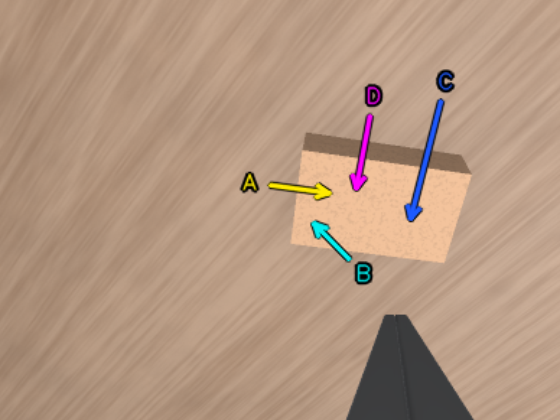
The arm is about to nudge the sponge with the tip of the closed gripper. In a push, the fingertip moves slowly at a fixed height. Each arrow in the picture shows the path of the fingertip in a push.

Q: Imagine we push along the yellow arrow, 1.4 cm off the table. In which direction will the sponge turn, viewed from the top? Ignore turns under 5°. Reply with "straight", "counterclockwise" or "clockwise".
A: straight
